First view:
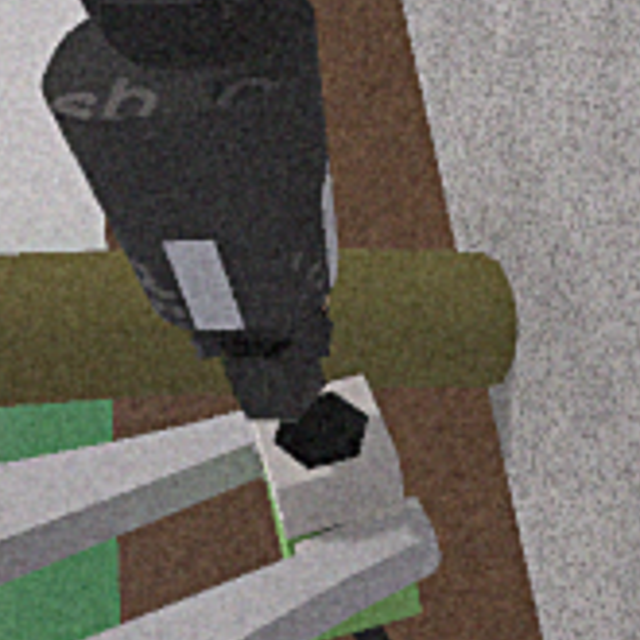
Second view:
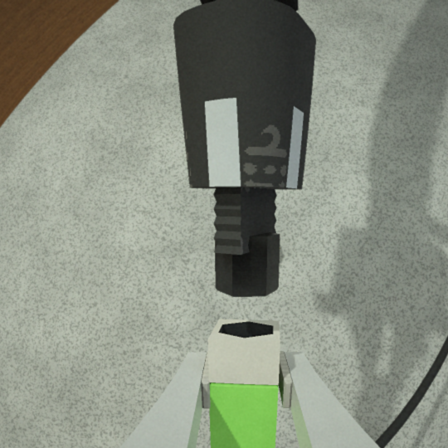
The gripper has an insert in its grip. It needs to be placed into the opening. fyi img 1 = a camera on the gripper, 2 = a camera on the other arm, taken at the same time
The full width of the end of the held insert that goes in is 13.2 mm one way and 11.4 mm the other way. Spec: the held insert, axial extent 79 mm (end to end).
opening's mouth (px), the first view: (320, 429)
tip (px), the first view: (278, 387)
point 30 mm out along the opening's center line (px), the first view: (289, 258)
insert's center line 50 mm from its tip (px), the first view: (186, 78)
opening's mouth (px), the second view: (246, 329)
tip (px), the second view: (247, 290)
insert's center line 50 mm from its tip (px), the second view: (247, 51)
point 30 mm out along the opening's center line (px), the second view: (247, 193)
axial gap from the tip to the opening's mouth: 10 mm
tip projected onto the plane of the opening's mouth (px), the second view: (246, 335)
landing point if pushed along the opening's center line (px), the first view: (288, 439)
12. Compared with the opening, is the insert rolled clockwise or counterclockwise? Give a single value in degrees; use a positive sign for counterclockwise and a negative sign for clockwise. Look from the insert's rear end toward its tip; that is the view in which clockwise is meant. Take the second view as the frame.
-22
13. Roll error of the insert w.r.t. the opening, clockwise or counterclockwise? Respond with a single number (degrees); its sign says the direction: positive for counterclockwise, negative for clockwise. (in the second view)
-22
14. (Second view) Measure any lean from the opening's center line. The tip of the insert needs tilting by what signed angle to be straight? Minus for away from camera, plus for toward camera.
+4°
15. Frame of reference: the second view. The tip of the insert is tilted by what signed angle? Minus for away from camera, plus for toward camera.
-4°
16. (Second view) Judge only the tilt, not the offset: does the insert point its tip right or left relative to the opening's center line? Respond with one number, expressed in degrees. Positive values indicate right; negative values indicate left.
0
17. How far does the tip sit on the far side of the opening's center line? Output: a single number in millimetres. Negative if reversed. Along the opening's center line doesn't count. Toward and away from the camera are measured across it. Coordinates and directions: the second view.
-5
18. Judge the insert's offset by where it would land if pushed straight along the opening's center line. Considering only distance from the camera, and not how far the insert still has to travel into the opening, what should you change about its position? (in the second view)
Move it farther from the camera
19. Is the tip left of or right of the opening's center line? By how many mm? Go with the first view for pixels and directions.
left, 5 mm
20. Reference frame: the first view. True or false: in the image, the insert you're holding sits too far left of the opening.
True
